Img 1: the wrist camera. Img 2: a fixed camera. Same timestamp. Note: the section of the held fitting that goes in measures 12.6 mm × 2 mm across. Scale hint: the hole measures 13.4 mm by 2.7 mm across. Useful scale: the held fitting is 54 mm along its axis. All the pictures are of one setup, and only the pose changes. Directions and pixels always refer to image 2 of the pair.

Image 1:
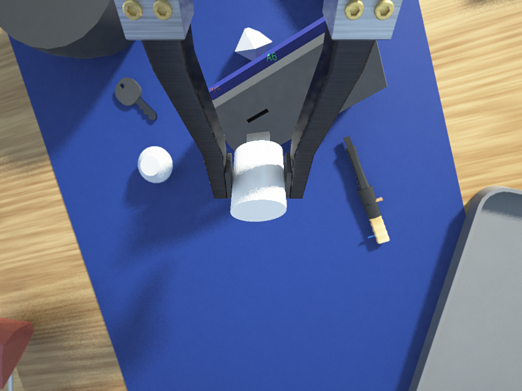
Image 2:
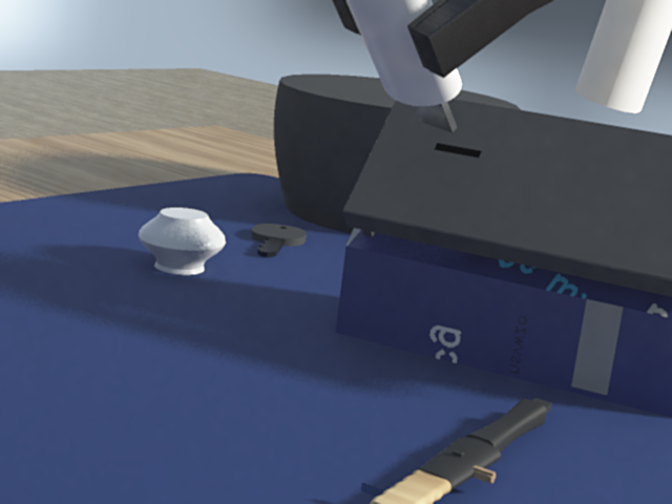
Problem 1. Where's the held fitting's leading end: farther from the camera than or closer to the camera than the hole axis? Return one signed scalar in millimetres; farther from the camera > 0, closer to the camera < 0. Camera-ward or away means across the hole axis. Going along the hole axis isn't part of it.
-0.3

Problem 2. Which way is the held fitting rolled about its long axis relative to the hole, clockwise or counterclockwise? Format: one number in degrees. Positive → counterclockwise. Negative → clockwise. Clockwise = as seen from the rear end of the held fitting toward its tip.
-19

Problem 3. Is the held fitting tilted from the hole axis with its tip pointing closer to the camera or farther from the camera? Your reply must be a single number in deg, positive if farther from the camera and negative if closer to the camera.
-8

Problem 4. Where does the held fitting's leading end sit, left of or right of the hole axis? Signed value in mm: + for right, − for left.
-4.0

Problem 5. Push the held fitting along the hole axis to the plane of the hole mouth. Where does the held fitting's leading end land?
[443, 153]

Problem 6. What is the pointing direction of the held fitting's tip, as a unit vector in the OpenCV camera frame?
[0.35, 0.65, 0.68]

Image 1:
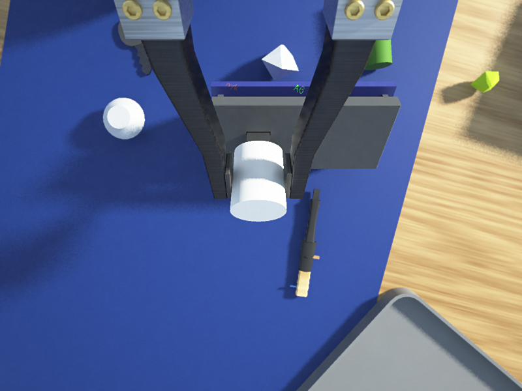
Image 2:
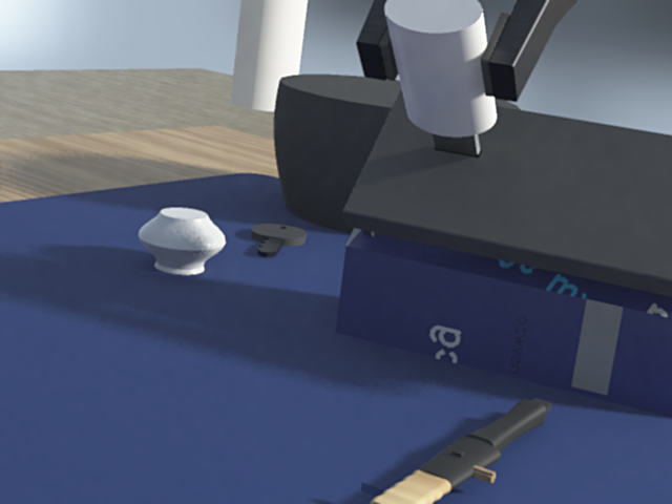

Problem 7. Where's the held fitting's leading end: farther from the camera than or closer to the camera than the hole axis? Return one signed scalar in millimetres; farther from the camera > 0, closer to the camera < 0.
0.0

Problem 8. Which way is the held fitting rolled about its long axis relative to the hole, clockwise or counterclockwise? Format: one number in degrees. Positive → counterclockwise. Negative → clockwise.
0

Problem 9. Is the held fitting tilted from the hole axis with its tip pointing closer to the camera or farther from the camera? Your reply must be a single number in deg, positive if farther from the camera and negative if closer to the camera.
0

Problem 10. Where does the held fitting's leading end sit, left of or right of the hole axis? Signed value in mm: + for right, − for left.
0.0

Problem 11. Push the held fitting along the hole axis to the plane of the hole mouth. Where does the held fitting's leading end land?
[457, 150]

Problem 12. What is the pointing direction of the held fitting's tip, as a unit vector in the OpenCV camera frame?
[0.19, 0.58, 0.79]
